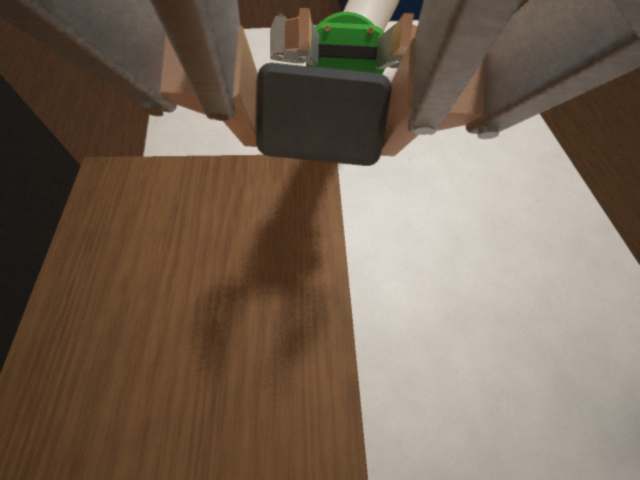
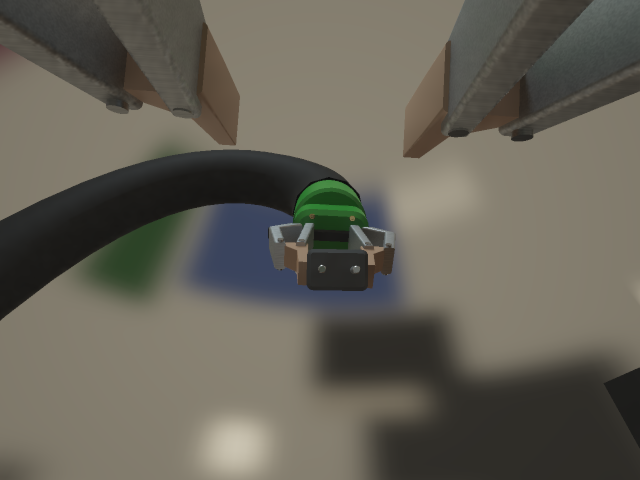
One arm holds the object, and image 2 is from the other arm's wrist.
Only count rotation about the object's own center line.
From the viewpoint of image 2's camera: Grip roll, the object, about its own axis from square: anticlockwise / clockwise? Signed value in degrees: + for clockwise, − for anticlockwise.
-2
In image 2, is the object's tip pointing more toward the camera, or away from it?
Toward
